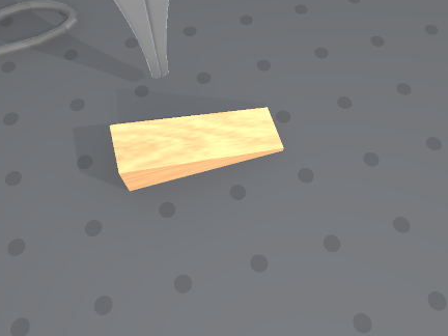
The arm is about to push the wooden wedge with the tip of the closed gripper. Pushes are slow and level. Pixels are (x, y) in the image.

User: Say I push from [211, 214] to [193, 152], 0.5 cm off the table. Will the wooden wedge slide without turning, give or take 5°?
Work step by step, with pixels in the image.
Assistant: In the image, it goes mostly up.
The center of mass is at [180, 147].
The push's line passes right of the center of mass.
Pushing up, right of the center of mass, turns it counterclockwise.
Answer: No.
